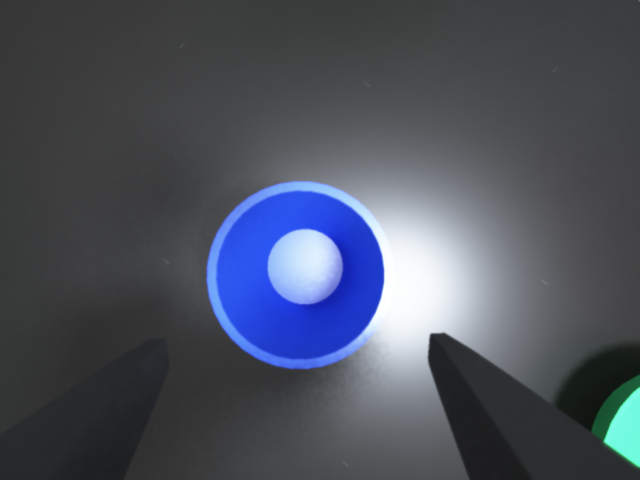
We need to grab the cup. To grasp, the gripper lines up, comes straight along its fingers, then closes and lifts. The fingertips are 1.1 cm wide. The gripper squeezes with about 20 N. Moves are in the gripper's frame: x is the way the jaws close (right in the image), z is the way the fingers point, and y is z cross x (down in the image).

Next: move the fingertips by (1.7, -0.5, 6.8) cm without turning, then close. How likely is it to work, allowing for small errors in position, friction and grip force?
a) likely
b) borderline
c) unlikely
c

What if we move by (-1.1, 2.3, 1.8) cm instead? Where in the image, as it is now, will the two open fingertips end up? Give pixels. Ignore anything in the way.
(162, 376) and (385, 371)

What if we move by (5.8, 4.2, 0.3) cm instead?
(337, 438) and (568, 432)

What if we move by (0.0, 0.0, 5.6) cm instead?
(207, 283) and (396, 279)

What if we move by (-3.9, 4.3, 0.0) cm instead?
(75, 454) and (315, 447)
